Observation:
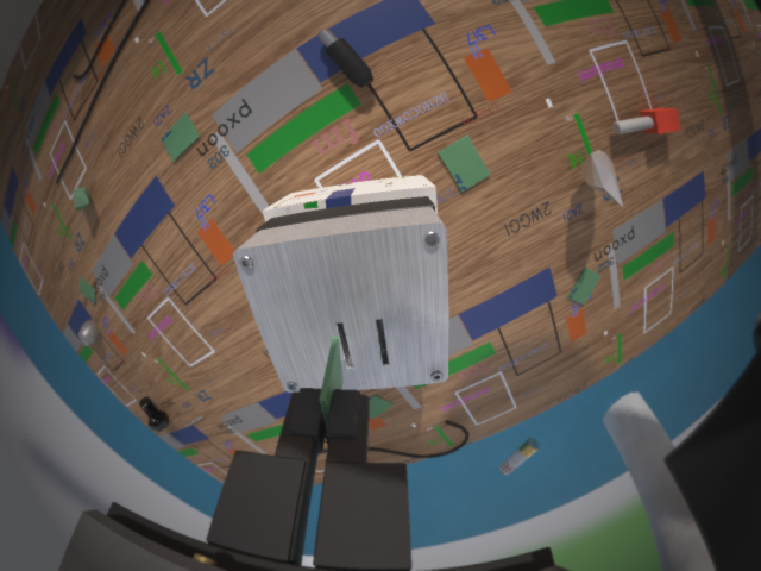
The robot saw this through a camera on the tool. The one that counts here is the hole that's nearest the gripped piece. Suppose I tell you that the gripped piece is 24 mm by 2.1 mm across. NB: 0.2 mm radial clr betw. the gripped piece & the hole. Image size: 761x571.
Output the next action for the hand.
Turn the gripped piece 6.9° anticlockwise, as seen from its tail end. Shift the gripped piece 0.0018 m to the right. Then guide it straight in.
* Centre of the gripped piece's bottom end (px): [338, 359]
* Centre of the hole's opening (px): [345, 346]
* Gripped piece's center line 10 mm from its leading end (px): [335, 376]
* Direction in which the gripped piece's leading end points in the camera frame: [0.00, -0.46, 0.89]
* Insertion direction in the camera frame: [0.00, -0.46, 0.89]
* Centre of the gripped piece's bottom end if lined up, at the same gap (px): [342, 360]
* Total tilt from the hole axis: 0.5°
